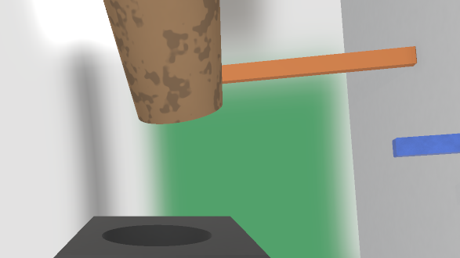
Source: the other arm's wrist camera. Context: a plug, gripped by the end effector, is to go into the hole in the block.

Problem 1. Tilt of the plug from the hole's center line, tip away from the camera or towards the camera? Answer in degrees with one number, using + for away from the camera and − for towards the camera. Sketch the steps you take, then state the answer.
If it were straight, the plug would be seen about 94° from end-on
It's seen about 74° from end-on
Its tail end leans 94 - 74 = 20° towards the camera, so its tip points away from the camera
Answer: +20

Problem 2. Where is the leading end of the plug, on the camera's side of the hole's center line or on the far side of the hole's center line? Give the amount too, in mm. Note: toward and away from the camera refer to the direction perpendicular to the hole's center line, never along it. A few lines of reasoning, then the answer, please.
Tip at (180, 109), hole at (157, 234)
Gap along the axis ≈ 18.7 mm
Pushed straight in, it lands at (179, 231)
Its miss has a component of 3.3 px away from the camera
Scale that way ≈ 1.24 px/mm
Offset = 3.3 / 1.24 = 2.7 mm
Answer: 2.7 mm to the far side

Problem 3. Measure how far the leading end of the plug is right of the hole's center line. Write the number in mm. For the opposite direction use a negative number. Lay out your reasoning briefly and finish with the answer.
Tip at (180, 109), hole at (157, 234)
Gap along the axis ≈ 18.7 mm
Pushed straight in, it lands at (179, 231)
Its miss has a component of 22.5 px right
Scale that way ≈ 6.54 px/mm
Offset = 22.5 / 6.54 = 3.4 mm
Answer: +3.4

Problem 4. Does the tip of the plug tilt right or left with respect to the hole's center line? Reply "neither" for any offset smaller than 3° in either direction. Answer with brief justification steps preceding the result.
Tip at (180, 109)
10 mm back along its center line: (169, 41)
If it were straight, that would be at (180, 41)
The difference has a component of 11.5 px left
At about 6.87 px/mm, that's 11.5 / 6.87 = 1.7 mm
Its tail end leans asin(1.7 / 10) = 10° that way, so its tip points right
Answer: right
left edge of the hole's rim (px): (102, 234)
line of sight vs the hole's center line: 79°
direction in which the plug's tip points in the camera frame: [0.17, 0.89, 0.43]
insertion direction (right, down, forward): [0.00, 0.99, 0.10]
